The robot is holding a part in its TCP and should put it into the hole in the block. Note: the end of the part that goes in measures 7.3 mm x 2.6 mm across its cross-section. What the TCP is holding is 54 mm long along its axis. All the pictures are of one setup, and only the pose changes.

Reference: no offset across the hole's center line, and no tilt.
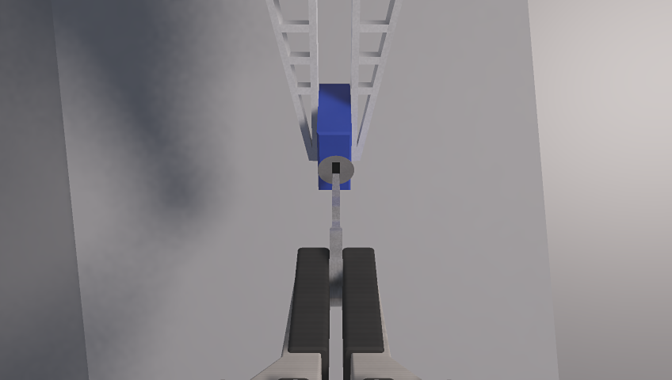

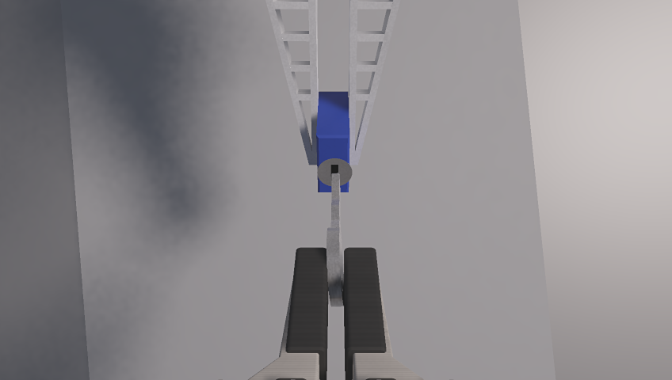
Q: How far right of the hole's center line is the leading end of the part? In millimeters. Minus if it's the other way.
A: 0
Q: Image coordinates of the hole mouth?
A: (334, 172)
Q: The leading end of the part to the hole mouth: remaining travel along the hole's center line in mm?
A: 9 mm

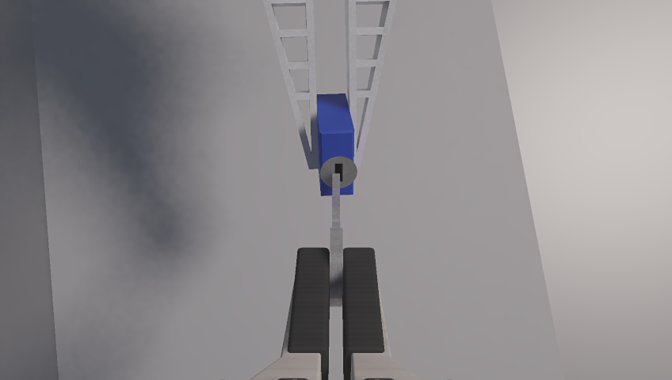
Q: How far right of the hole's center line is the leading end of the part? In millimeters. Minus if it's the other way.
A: -1
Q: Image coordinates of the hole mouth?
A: (338, 172)
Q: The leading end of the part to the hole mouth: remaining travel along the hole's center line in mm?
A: 0 mm
